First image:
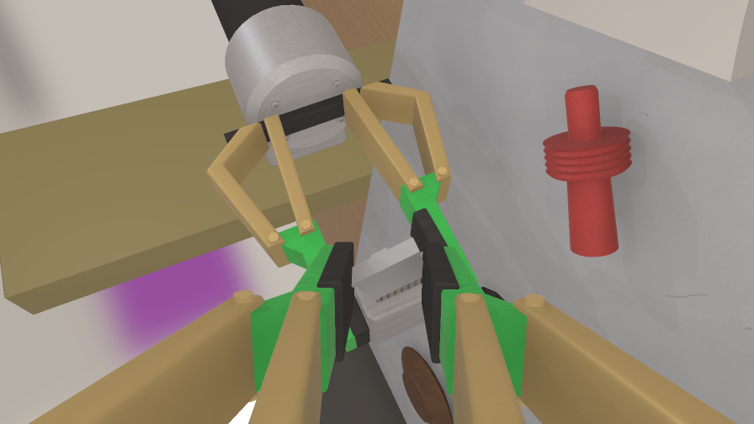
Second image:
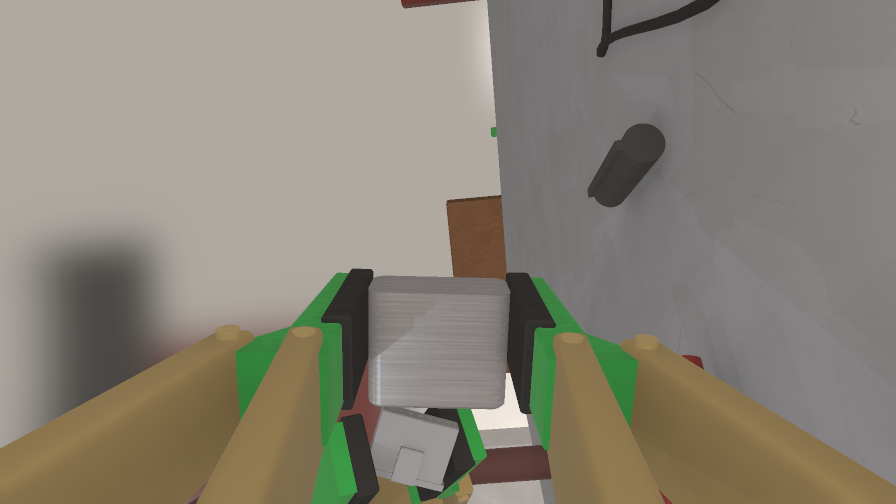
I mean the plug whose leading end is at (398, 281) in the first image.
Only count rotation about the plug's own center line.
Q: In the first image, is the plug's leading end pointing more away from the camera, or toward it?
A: away

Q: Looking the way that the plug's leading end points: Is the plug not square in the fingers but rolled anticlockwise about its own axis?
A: yes

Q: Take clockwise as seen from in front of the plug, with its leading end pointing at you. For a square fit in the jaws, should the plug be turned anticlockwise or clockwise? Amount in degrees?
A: anticlockwise, 22 degrees
